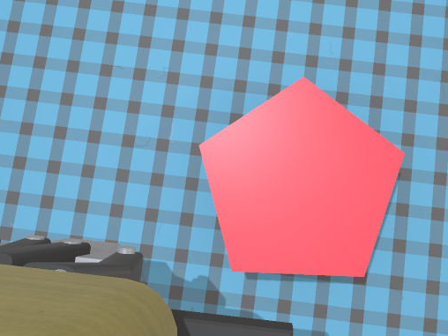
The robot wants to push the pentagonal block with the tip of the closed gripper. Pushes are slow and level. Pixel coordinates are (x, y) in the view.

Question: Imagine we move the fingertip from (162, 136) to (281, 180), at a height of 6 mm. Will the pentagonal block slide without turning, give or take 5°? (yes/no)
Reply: yes
